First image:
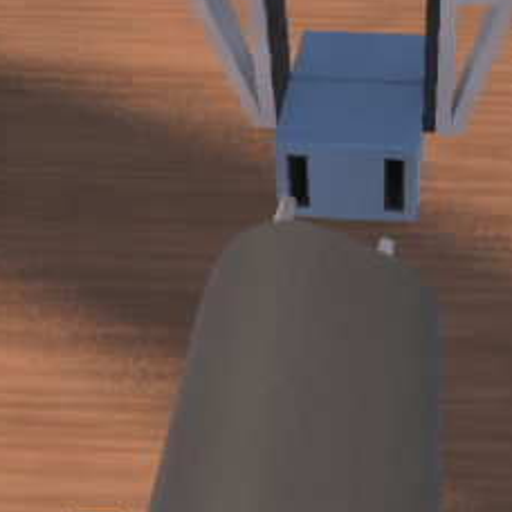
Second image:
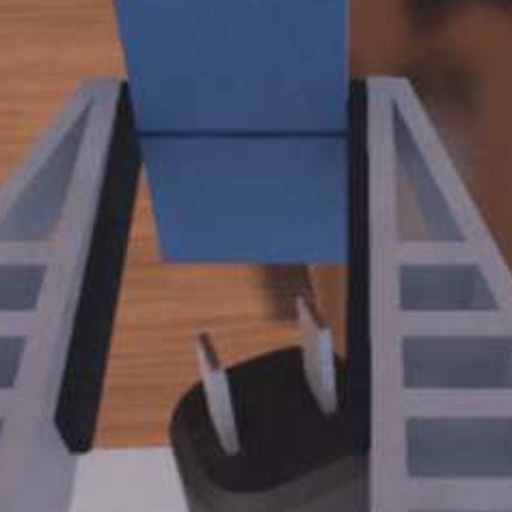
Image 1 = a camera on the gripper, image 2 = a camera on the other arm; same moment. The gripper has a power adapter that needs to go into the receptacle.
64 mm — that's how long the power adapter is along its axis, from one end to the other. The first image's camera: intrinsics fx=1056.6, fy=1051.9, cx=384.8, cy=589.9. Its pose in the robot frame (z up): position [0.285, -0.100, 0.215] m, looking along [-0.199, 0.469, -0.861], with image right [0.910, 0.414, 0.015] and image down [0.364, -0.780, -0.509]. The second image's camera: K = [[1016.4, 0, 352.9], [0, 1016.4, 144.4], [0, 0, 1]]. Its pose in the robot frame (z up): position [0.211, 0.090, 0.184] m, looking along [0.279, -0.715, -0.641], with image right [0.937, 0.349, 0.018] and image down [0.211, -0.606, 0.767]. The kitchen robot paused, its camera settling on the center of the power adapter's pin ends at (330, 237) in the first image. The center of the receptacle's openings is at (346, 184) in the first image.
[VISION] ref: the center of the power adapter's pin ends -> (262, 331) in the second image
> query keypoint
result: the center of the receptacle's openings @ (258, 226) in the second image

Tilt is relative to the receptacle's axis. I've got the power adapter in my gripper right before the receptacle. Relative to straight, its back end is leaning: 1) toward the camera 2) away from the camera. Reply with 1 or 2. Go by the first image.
1
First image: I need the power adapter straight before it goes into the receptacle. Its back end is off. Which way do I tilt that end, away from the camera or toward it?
Away from the camera.
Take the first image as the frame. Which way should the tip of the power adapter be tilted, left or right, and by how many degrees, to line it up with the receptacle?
Right, 2 degrees
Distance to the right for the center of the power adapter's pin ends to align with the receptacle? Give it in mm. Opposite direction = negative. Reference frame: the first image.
1
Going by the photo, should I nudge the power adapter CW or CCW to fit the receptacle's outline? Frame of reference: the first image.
Nudge it 24° CCW.
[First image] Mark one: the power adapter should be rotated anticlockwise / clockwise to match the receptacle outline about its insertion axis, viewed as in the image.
anticlockwise
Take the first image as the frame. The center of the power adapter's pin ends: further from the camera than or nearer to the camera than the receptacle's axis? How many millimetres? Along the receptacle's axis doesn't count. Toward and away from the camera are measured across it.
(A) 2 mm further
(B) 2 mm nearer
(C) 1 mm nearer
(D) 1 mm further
B
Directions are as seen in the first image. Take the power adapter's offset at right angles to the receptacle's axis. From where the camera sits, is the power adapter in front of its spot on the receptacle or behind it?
in front
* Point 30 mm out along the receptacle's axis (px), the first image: (321, 323)
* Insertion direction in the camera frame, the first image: [0.07, -0.78, 0.63]
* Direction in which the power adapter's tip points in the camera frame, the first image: [0.03, -0.76, 0.65]
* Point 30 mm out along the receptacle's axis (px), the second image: (273, 393)
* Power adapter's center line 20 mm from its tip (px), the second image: (277, 434)
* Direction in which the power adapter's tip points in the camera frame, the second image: [-0.04, -0.77, -0.64]
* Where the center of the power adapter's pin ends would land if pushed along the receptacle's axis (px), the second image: (253, 239)
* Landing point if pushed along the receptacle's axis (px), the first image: (342, 171)
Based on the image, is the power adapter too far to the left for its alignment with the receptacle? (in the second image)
Yes
